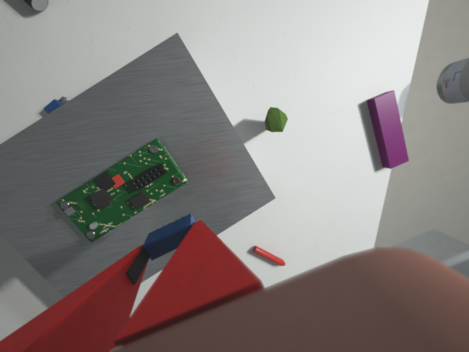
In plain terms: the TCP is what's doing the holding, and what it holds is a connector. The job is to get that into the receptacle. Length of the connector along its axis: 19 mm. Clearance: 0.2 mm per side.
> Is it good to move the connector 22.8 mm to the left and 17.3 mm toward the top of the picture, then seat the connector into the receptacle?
Not yet. Tilt the connector's back end 4° to the left, pivoting on its leading end. Turn it 9° anticlockwise, as seen from its back end. Then make that move, and push it straight in.
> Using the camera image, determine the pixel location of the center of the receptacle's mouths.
(147, 177)
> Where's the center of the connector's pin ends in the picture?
(175, 224)
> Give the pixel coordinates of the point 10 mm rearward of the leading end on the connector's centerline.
(173, 233)
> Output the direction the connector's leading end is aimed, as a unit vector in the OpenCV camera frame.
[-0.19, -0.16, 0.97]
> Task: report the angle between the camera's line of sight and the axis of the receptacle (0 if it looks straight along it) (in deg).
19°
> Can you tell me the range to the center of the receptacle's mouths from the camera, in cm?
15.4 cm
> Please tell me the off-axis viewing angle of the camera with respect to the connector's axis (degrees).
22°
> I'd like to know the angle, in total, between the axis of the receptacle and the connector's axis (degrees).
4°
